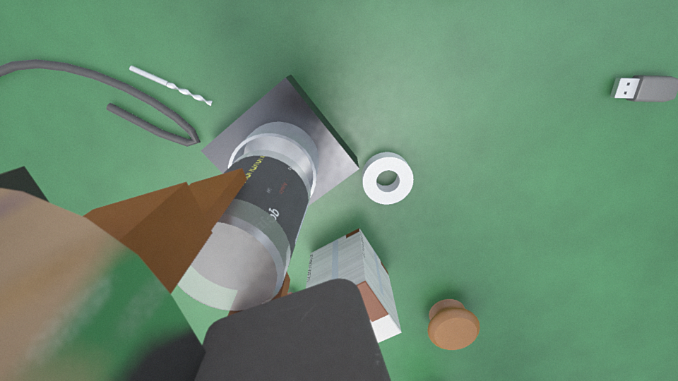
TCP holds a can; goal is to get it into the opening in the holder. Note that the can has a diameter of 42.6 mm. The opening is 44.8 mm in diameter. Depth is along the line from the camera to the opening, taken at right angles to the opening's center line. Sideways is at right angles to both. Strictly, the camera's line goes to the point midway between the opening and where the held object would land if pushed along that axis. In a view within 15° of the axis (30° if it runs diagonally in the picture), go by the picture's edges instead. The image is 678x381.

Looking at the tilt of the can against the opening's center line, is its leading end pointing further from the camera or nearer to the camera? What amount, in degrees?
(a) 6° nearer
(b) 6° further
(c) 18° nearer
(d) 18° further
a
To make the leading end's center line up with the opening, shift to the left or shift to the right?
left
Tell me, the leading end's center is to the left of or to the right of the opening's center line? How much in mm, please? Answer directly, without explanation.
right, 2 mm
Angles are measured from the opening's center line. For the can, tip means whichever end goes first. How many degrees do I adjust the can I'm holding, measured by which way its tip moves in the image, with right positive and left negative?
-2°
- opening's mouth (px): [272, 176]
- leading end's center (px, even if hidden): [269, 188]
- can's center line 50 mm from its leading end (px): [234, 248]
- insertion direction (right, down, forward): [0.00, -0.38, 0.92]
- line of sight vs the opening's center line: 23°
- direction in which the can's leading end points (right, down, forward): [0.08, -0.45, 0.89]
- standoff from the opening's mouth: 16 mm
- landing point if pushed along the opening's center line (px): [274, 177]
